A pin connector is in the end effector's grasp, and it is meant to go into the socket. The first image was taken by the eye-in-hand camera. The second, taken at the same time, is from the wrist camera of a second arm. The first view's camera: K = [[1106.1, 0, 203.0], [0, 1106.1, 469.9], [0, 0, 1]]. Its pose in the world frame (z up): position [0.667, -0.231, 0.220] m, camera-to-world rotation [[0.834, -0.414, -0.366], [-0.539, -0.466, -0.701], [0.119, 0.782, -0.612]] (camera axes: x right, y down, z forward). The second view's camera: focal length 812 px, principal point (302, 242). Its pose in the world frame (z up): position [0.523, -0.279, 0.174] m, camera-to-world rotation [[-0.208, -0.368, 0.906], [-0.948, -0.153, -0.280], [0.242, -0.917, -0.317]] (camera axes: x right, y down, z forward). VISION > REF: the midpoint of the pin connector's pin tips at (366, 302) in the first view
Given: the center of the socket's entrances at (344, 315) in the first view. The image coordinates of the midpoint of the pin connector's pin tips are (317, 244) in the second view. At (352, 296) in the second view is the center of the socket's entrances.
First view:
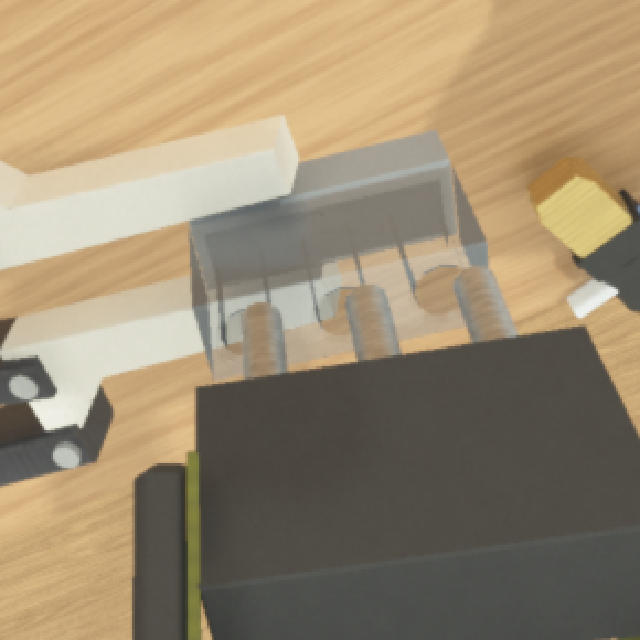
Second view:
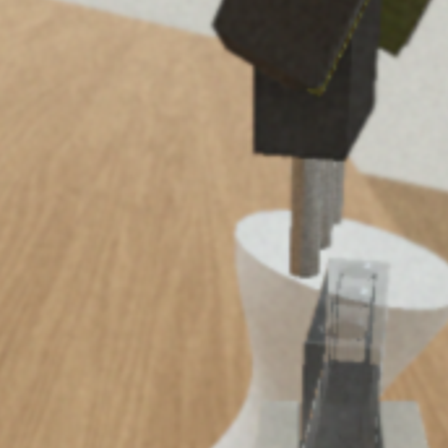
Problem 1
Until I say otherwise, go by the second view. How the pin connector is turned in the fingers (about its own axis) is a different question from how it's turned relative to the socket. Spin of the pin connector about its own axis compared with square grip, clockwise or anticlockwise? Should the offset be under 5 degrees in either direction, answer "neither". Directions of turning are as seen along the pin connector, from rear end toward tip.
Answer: anticlockwise
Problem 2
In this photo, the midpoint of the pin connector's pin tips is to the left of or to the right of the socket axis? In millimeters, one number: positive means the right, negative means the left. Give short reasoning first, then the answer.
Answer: Tip at (317, 244), socket at (352, 296)
Gap along the axis ≈ 7.6 mm
Pushed straight in, it lands at (316, 287)
Its miss has a component of 36.5 px to the left
Scale that way ≈ 6.0 px/mm
Offset = 36.5 / 6.0 = 6.1 mm
Answer: -6.1
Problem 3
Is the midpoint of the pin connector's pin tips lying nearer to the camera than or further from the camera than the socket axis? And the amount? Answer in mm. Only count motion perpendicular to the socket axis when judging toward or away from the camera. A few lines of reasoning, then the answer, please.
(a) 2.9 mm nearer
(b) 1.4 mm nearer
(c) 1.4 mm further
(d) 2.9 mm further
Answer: The second view: tip at (317, 244), socket at (352, 296)
The first view: tip at (366, 302), socket at (344, 315)
Let g be the gap along the axis, d the offset away from the second view's camera, and s the offset to the right in the second view
s ≈ -6.1 mm
In the second view it looks 8.1 mm out along the axis: 0.92 g + 0.4 d + 0.01 s = 8.1
In the first view it looks 2.7 mm across the axis (right is positive): 1.0 d + 0.04 s = 2.7
Solving: g = 7.6 mm, d = 2.9 mm
Answer: d
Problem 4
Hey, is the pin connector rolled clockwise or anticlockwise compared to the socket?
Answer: clockwise
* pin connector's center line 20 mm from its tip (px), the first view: (391, 411)
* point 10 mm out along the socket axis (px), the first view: (355, 363)
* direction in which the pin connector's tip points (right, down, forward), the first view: [-0.01, -0.65, 0.76]
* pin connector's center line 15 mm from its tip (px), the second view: (320, 156)
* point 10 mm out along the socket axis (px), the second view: (355, 239)
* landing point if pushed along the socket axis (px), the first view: (357, 267)
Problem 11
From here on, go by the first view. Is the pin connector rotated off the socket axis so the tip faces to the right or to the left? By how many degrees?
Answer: 1 degree right
